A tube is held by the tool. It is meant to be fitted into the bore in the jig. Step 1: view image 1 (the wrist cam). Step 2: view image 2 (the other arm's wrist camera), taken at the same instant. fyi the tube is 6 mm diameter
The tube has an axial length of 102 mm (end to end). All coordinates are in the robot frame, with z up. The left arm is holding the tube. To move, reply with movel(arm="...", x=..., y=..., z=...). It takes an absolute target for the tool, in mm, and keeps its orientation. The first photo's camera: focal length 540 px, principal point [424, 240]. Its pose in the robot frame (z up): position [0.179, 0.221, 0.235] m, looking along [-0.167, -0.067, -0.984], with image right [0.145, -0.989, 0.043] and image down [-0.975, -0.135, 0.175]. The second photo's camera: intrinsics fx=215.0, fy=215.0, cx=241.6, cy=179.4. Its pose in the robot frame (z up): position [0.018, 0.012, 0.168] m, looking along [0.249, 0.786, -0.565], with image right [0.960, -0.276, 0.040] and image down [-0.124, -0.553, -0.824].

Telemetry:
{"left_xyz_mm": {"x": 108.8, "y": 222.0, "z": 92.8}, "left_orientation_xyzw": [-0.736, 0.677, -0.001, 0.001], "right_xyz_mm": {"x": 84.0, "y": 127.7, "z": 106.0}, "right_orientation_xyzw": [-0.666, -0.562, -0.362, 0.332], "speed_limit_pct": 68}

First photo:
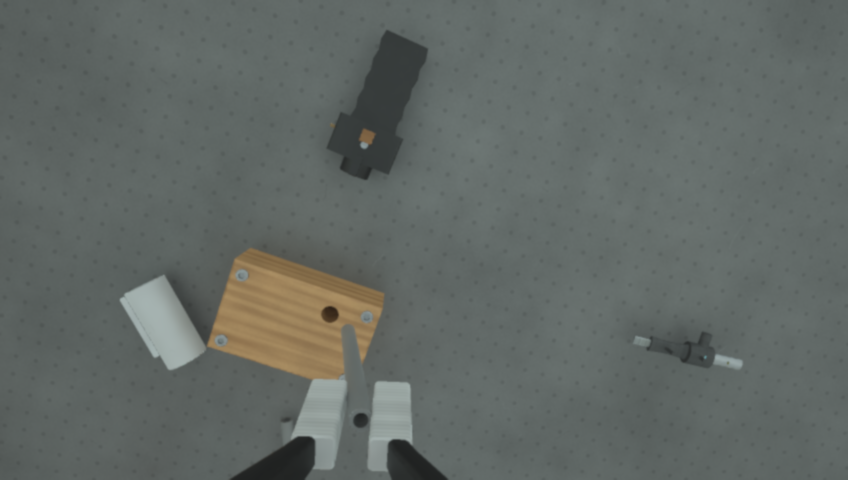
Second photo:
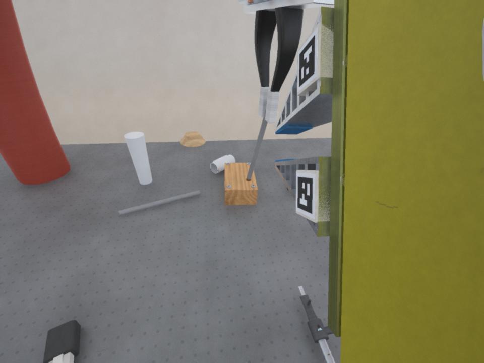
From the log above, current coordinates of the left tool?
{"x": 108.8, "y": 222.0, "z": 92.8}

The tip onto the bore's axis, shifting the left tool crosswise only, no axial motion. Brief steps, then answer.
Now at {"x": 108.8, "y": 222.0, "z": 92.8}
Move by {"x": 3.1, "y": 9.3, "z": 0.0}
x: 108.8 + 3.1 = 111.9
y: 222.0 + 9.3 = 231.3
z: 92.8 + 0.0 = 92.8
Answer: movel(arm="left", x=111.9, y=231.3, z=92.8)

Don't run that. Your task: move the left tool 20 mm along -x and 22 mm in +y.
movel(arm="left", x=88.8, y=244.0, z=92.8)
